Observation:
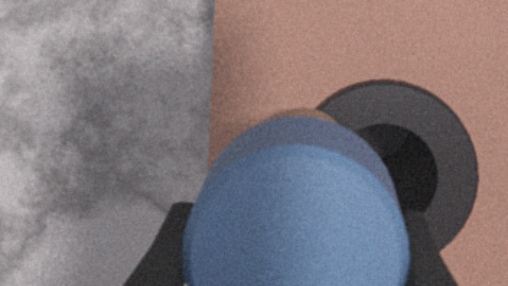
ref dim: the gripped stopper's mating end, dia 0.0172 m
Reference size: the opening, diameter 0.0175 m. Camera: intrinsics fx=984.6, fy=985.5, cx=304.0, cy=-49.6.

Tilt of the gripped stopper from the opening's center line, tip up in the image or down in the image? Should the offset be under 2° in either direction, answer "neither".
neither
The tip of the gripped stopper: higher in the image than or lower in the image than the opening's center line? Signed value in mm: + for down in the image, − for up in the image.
-6.5
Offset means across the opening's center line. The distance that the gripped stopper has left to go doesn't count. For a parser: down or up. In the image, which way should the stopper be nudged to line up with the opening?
down
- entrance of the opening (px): x=384, y=176
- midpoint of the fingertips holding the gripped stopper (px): x=297, y=218
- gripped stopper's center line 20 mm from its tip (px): x=299, y=192
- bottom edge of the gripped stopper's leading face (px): x=302, y=200
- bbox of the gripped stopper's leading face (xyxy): [255, 107, 348, 200]
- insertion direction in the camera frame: [0.01, -0.04, 1.00]
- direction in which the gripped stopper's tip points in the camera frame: [0.01, -0.04, 1.00]
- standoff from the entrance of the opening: 11.3 mm
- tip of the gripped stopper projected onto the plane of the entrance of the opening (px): x=303, y=136
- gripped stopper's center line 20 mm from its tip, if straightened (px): x=300, y=192
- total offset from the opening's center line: 14.7 mm
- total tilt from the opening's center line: 0°
